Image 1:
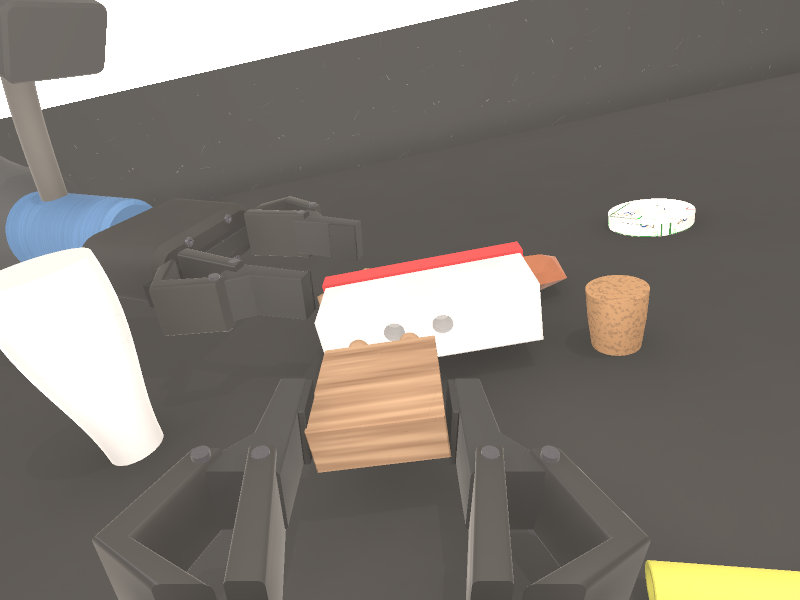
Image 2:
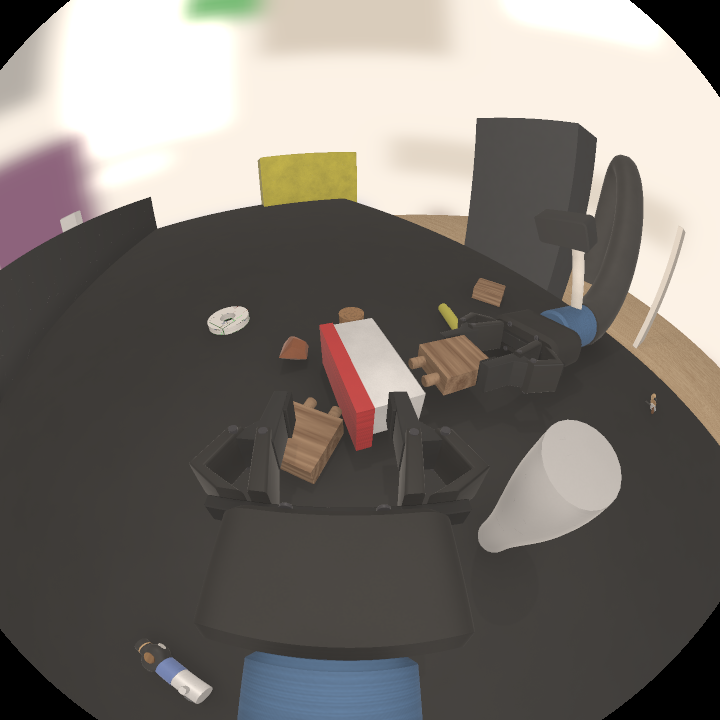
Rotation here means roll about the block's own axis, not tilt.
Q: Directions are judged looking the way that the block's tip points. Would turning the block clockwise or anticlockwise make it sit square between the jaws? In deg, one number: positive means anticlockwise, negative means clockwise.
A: -9
